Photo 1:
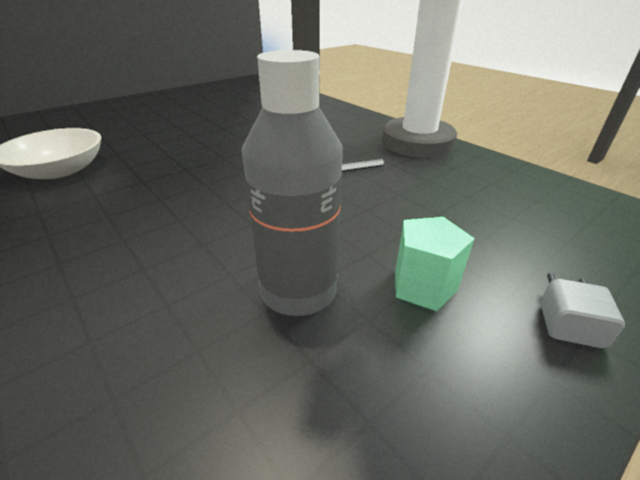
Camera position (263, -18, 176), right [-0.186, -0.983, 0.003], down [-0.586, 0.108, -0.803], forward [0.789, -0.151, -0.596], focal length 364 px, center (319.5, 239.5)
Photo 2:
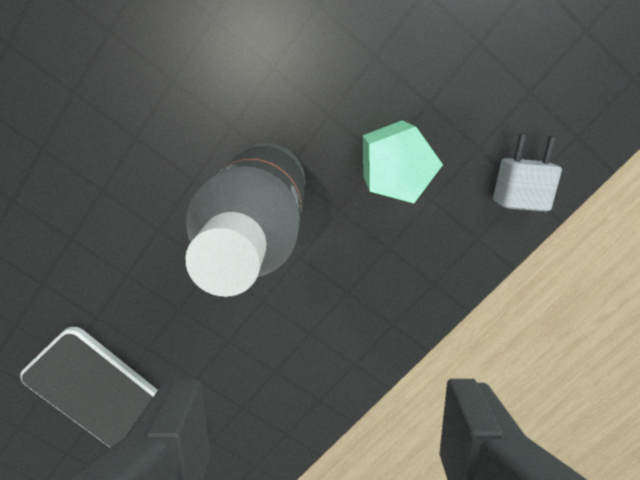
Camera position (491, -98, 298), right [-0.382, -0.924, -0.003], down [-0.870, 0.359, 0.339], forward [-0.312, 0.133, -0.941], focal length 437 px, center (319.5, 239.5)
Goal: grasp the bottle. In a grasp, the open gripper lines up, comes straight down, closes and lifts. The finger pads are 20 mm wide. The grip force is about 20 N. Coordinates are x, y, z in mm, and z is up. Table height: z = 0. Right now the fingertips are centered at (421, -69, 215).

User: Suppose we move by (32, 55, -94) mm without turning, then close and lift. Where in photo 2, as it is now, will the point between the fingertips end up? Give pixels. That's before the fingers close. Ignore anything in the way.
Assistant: (177, 244)

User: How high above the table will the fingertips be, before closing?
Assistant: 120 mm

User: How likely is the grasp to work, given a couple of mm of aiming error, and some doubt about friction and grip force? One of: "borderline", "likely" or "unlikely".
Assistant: unlikely

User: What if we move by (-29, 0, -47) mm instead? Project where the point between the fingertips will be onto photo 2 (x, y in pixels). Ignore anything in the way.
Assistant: (354, 384)

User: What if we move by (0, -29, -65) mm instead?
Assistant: (395, 267)
